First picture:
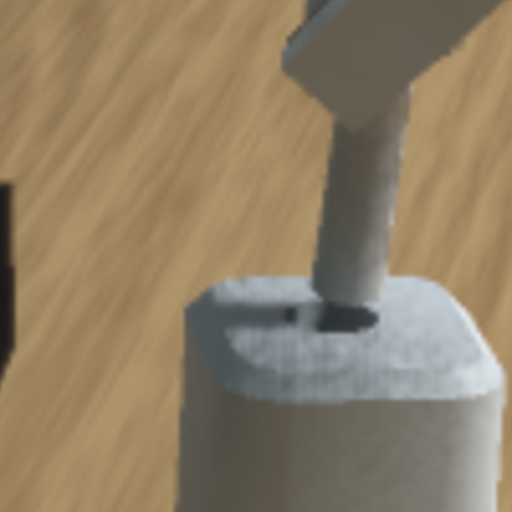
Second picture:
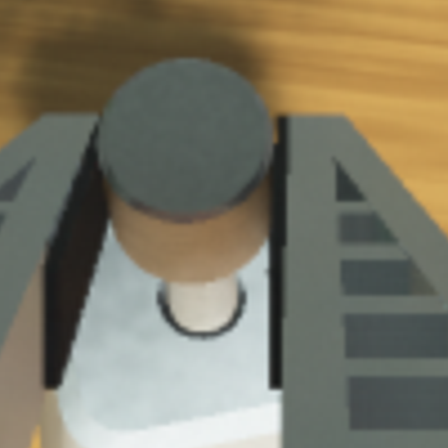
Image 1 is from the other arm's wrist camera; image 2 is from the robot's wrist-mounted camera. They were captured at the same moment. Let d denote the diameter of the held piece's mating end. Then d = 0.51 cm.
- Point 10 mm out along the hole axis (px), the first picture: (339,180)
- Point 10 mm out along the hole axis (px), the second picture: (208,242)
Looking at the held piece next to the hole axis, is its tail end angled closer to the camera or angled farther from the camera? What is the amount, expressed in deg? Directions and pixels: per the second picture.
5° closer
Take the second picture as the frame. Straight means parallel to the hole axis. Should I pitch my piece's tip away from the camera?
No.
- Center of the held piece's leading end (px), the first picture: (346,289)
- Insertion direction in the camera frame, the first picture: [-0.06, 0.97, 0.22]
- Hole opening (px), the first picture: (331,316)
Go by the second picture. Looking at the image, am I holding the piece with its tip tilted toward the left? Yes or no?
No
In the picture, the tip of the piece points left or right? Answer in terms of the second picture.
right
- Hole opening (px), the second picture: (201,297)
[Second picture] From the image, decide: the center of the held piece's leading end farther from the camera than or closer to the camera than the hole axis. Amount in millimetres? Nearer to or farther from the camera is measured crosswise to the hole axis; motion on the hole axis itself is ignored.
1.0 mm closer
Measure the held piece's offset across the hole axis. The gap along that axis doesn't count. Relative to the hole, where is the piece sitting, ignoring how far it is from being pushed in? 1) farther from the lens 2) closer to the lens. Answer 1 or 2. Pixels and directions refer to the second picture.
2
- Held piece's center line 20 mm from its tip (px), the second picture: (192,204)
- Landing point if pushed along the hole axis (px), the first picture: (344,317)
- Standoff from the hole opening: 2.0 mm
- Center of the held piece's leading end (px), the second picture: (203,299)
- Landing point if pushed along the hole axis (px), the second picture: (201,309)
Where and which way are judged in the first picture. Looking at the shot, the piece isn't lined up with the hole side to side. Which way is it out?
Right
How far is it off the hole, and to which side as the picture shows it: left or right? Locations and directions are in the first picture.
1.0 mm to the right
